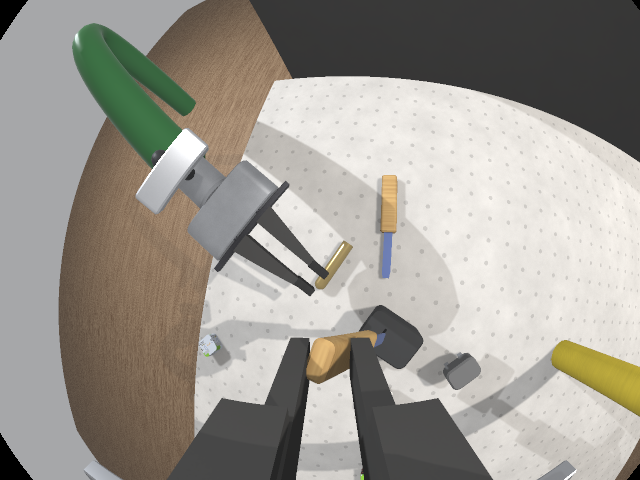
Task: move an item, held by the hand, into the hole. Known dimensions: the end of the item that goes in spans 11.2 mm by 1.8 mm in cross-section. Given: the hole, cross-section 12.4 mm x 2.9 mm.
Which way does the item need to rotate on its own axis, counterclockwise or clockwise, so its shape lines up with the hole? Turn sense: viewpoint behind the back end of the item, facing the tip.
Clockwise
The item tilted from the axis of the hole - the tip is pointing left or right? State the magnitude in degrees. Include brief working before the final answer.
Tip at (383, 337)
50 mm back along its center line: (371, 342)
If it were straight, that would be at (383, 351)
The difference has a component of 11.8 px left
At about 1.22 px/mm, that's 11.8 / 1.22 = 9.7 mm
Its back end leans asin(9.7 / 50) = 11° that way, so its tip points right
Answer: Right, 11°
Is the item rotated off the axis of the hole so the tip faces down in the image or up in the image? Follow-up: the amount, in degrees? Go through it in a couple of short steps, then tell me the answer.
Tip at (383, 337)
50 mm back along its center line: (371, 342)
If it were straight, that would be at (383, 351)
The difference has a component of 7.9 px up in the image
At about 1.15 px/mm, that's 7.9 / 1.15 = 6.9 mm
Its back end leans asin(6.9 / 50) = 8° that way, so its tip points down in the image
Answer: Down, 8°
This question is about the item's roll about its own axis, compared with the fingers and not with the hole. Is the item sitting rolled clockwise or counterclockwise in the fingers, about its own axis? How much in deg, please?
Clockwise, 20°
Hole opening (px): (383, 333)
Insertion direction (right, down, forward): [0.23, 0.19, 0.95]
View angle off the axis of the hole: 12°
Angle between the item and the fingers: 31°
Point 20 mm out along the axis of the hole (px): (382, 337)
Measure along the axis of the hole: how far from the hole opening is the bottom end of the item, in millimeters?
Unclear when looking along the axis: probably 11 to 40 mm. A look from the side would help.
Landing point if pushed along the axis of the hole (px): (384, 331)
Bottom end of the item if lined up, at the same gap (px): (382, 339)
